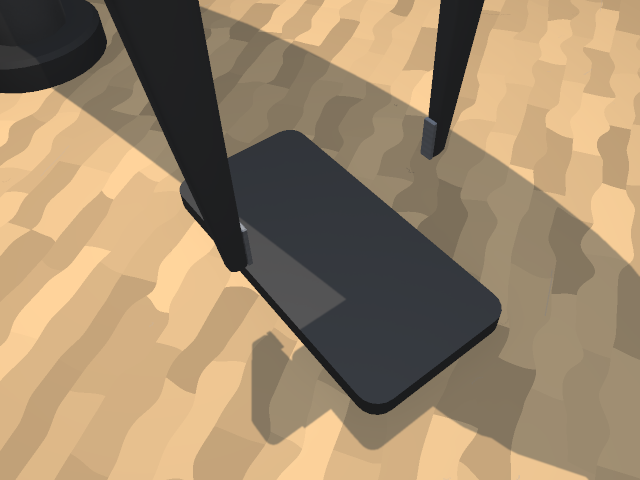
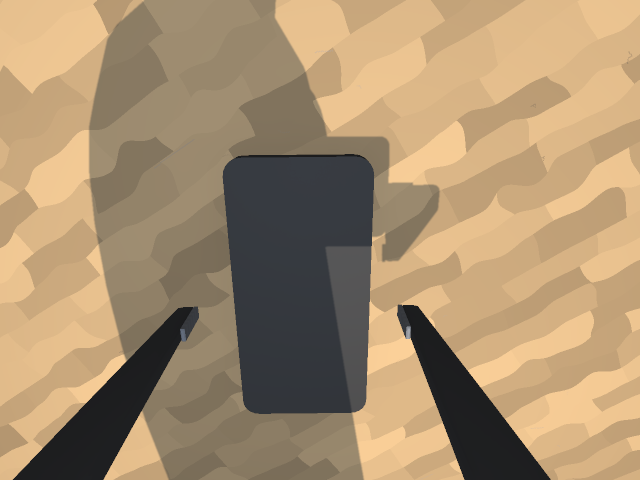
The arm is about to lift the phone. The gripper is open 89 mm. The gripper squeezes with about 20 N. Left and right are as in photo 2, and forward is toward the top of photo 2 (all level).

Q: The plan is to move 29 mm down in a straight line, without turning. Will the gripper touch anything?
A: No.
